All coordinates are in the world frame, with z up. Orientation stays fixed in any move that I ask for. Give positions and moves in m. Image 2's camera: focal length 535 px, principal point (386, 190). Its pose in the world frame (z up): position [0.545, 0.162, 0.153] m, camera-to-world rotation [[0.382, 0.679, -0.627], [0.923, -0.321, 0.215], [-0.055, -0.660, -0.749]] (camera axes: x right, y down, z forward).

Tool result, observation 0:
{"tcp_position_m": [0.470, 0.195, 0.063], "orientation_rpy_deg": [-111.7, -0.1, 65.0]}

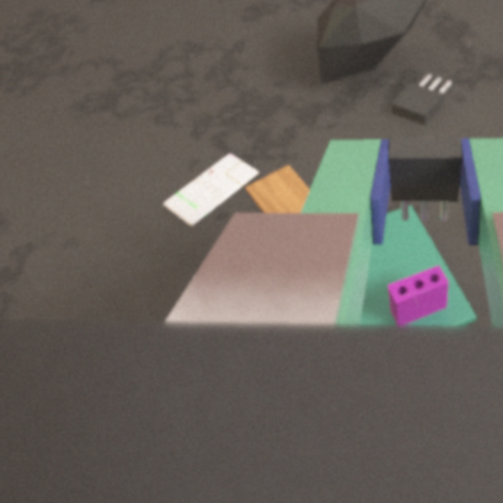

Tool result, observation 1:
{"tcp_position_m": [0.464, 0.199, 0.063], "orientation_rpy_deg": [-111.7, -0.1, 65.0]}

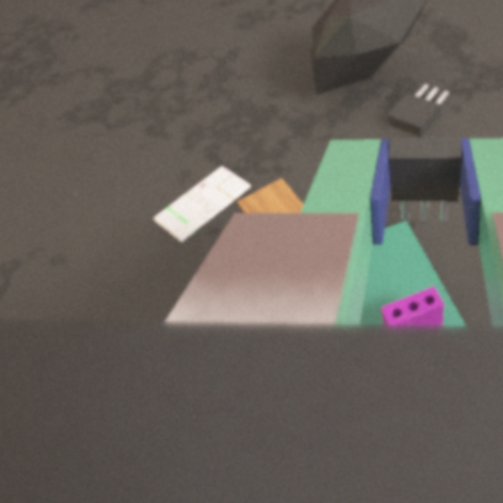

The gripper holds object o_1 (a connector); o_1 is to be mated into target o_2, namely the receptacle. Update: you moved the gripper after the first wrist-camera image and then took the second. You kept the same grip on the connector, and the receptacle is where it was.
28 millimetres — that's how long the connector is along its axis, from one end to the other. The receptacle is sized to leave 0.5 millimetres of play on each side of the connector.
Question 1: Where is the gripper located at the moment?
[0.464, 0.199, 0.063]
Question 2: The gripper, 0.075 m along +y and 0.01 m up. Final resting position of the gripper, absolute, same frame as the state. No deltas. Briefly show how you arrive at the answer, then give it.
Now at [0.464, 0.199, 0.063]
Move by [0.000, 0.075, 0.010]
x: 0.464 + 0.000 = 0.464
y: 0.199 + 0.075 = 0.274
z: 0.063 + 0.010 = 0.073
So: [0.464, 0.274, 0.073]
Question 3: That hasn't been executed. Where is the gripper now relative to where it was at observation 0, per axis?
[-0.006, 0.004, 0.000]
